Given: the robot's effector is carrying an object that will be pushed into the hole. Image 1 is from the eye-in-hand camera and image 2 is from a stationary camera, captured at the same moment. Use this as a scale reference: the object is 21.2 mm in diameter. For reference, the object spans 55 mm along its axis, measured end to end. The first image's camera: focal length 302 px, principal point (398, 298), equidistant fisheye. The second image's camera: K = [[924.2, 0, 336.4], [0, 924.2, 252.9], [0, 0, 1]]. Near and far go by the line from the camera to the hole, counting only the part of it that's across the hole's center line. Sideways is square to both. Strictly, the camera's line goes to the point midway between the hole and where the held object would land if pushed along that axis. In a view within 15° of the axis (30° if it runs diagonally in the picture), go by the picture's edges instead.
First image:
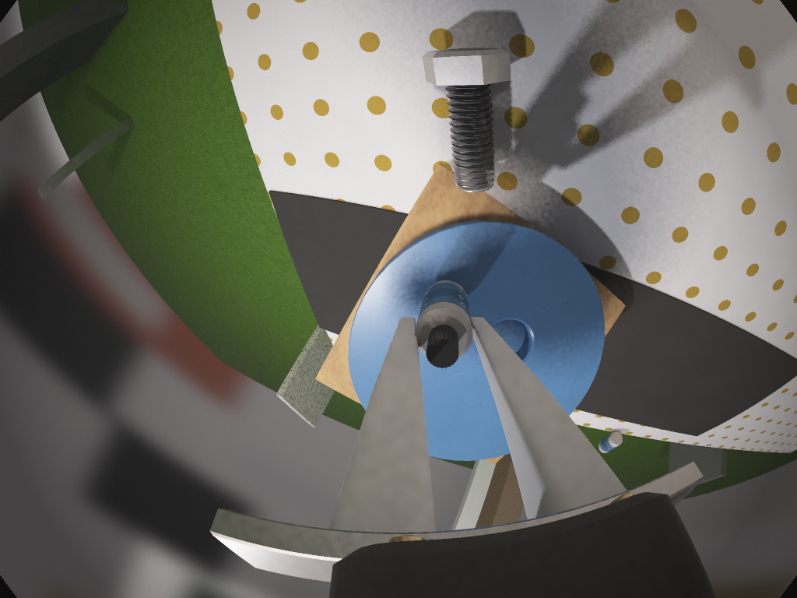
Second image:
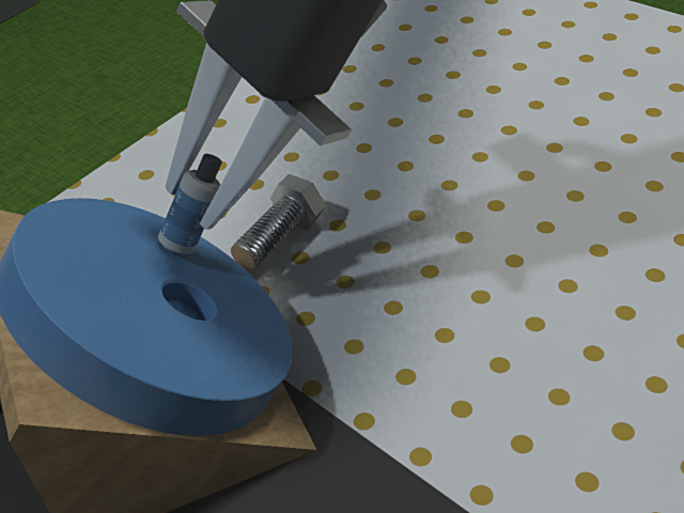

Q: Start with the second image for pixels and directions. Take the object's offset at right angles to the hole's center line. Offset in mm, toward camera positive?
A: -38.5 mm
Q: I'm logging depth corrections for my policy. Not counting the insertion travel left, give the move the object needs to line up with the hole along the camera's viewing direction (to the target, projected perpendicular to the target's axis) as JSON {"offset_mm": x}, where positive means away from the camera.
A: {"offset_mm": -38.5}
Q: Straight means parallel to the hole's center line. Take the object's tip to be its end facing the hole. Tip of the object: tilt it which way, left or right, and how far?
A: 6° to the left
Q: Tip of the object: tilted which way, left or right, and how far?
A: 6° to the right
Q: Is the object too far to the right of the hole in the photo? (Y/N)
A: N
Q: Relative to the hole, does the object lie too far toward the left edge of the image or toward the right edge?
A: It lies too far toward the left edge.
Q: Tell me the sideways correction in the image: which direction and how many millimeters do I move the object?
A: Right, 20.8 mm
